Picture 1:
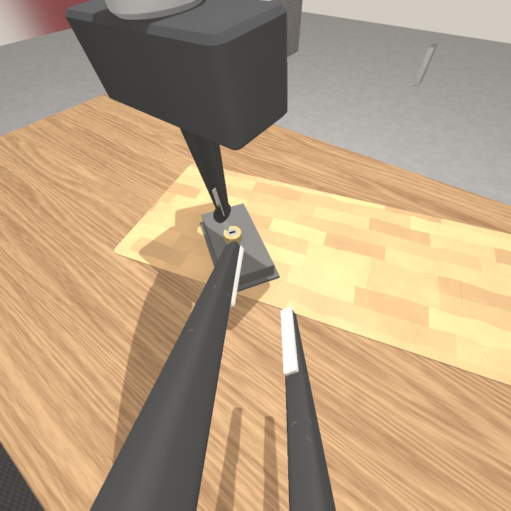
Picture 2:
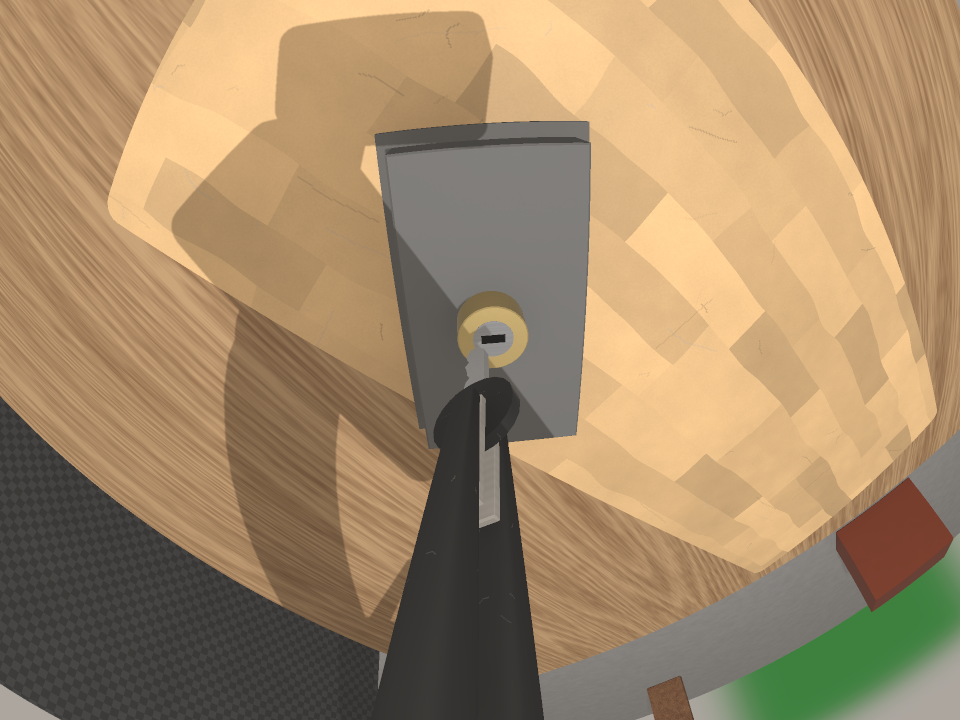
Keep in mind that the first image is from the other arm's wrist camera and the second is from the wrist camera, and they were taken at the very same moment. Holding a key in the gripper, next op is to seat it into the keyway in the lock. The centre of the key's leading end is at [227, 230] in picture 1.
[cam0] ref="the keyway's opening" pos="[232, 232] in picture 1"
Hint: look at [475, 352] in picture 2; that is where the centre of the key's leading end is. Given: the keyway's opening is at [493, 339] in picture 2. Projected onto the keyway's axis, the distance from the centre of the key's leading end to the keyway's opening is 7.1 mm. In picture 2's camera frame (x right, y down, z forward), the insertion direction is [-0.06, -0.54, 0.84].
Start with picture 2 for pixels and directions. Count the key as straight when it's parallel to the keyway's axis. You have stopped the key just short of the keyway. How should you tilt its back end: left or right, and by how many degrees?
Right, 3.6°
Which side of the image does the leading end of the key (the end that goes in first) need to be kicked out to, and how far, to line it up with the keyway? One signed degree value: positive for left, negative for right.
3.6°
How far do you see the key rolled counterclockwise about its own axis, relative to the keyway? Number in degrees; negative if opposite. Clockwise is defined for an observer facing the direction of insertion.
29.9
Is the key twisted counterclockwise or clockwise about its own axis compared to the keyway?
counterclockwise
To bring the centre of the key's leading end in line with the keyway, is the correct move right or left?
right
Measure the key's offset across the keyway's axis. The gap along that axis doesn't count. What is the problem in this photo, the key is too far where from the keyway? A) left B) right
A
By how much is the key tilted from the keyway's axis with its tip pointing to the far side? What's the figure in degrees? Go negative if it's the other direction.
-0.6
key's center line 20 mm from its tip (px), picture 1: [224, 219]
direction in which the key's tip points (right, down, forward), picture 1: [0.06, 0.56, 0.83]
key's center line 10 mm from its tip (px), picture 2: [475, 369]
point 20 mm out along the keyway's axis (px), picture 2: [499, 372]
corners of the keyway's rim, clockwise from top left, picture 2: [481, 336], [505, 334], [505, 342], [481, 344]
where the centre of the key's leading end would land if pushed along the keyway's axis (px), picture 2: [474, 340]
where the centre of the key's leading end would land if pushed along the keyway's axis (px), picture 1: [227, 233]
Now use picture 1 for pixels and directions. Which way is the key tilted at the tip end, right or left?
Right
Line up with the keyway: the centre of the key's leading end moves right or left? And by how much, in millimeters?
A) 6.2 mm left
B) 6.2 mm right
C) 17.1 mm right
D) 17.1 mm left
B
